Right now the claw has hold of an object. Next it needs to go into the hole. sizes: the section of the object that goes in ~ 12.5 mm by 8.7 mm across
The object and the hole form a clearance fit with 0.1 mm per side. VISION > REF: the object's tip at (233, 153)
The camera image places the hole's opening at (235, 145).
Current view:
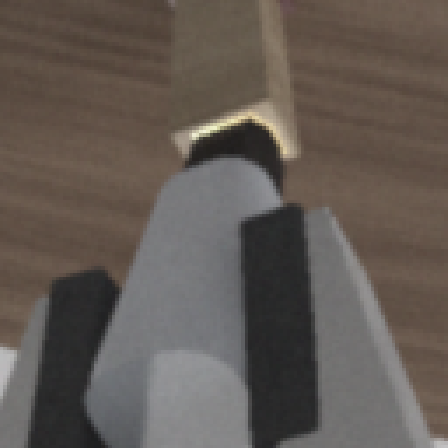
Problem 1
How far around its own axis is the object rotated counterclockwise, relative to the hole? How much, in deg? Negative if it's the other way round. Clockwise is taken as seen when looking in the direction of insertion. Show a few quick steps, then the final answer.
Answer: Across its tip, its midline runs from (194, 168) to (273, 138)
Matched to the hole, that would run from (193, 167) to (274, 139)
So it's rolled about 1° counterclockwise
Final answer: +1

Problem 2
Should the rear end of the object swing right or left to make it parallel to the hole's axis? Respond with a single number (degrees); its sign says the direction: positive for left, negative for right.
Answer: -6

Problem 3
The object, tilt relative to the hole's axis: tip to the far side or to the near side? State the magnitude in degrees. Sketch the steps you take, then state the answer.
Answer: If it were straight, the object would be seen about 40° from end-on
It's seen about 24° from end-on
Its rear end leans 40 - 24 = 16° to the near side, so its tip points to the far side
Final answer: 16 degrees to the far side

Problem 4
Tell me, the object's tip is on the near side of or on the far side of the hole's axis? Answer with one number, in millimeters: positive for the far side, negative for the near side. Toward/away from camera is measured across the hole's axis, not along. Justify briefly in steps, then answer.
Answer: Tip at (233, 153), hole at (235, 145)
Gap along the axis ≈ 8.2 mm
Pushed straight in, it lands at (232, 118)
Its miss has a component of 26.9 px to the near side
Scale that way ≈ 5.06 px/mm
Offset = 26.9 / 5.06 = 5.3 mm
Final answer: -5.3
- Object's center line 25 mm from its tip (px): (214, 235)
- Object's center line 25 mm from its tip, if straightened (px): (238, 282)
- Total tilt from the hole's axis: 18 degrees
